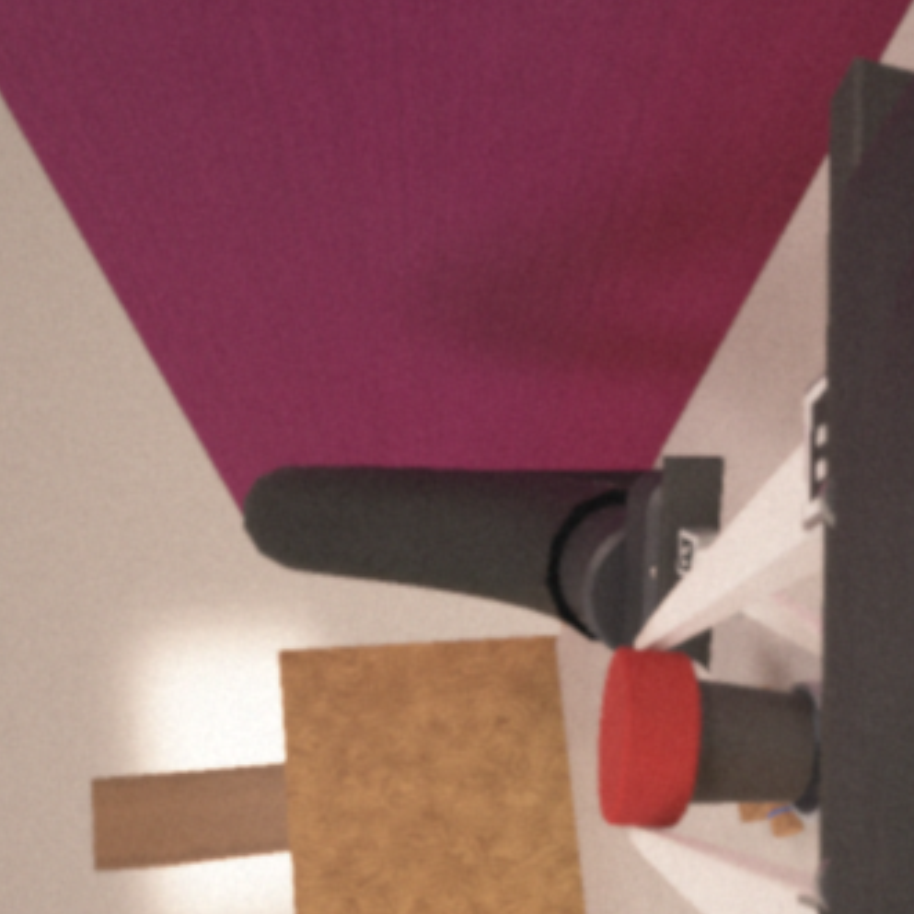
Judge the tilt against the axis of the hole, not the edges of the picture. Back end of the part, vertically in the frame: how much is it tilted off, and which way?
6°, up

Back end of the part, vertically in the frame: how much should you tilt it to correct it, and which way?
6°, down

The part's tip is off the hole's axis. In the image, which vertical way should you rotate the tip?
Up

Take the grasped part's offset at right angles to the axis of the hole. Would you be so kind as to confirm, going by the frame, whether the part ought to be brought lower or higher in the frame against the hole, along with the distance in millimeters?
Lower, 1 mm
